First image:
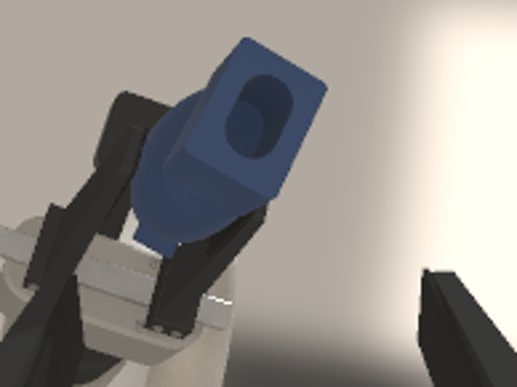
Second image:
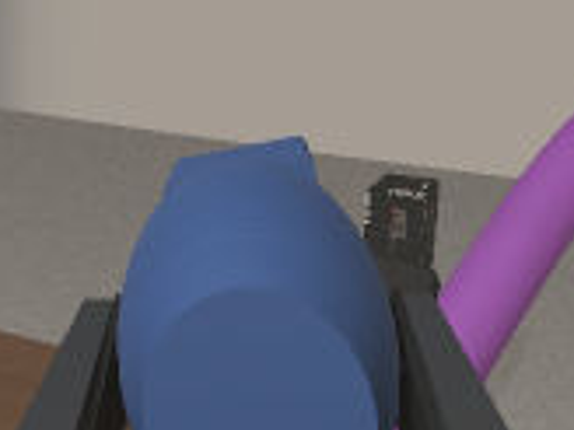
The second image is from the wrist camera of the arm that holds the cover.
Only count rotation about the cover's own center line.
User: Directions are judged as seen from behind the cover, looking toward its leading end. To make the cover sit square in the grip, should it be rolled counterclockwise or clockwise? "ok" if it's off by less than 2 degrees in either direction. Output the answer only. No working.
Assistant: clockwise

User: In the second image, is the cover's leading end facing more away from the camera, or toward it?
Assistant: away
